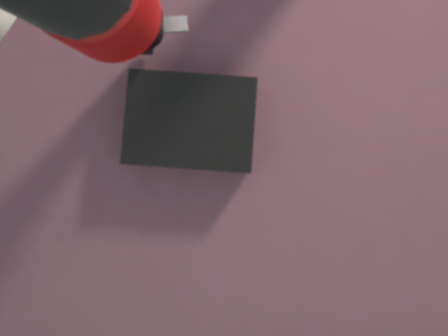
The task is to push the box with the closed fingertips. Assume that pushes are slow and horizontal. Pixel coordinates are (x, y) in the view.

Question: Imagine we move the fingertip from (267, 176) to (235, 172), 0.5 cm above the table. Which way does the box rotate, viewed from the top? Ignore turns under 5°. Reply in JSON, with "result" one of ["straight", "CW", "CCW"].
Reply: {"result": "CW"}
